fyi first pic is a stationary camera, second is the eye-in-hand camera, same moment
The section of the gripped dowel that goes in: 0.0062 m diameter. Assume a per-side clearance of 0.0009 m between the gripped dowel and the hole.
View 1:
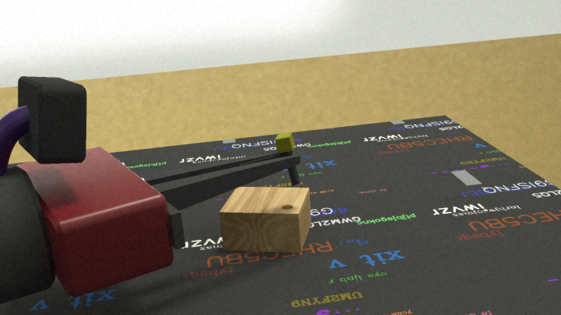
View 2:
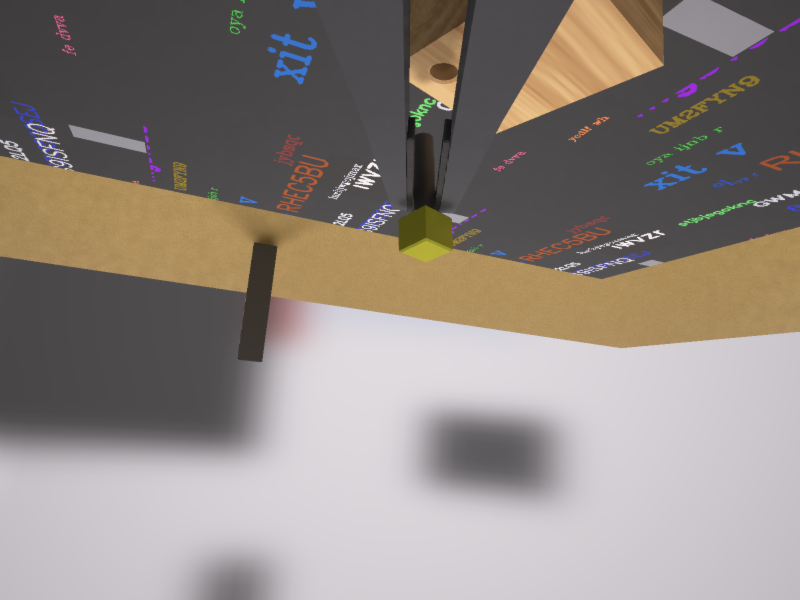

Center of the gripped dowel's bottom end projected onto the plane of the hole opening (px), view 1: (297, 206)
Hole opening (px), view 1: (287, 206)
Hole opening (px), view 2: (443, 73)
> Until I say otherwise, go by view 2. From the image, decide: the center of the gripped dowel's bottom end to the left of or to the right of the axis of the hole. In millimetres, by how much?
Left, 5 mm
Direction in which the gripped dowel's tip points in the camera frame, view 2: [-0.01, -0.94, 0.35]
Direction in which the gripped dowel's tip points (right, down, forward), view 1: [0.25, 0.91, 0.33]
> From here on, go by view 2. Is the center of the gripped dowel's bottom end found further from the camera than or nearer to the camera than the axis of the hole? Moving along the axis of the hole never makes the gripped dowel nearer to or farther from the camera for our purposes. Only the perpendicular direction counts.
Further
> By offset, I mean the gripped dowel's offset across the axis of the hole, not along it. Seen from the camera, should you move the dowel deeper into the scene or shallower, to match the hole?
Shallower
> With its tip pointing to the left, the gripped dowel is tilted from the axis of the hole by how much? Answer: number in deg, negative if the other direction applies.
5
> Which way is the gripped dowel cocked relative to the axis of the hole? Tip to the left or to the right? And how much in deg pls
Left, 5 deg
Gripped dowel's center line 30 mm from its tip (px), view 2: (425, 232)
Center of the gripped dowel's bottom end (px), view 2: (422, 139)
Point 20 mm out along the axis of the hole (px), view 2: (439, 138)
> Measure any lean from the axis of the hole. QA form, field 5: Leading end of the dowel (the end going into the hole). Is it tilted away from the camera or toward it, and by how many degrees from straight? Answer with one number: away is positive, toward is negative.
9°
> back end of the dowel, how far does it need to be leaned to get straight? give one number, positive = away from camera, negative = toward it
+9°
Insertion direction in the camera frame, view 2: [0.08, -0.98, 0.20]
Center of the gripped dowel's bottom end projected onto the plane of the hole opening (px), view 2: (427, 85)
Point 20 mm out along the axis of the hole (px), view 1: (285, 180)
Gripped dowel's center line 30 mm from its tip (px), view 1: (285, 143)
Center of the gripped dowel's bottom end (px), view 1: (295, 183)
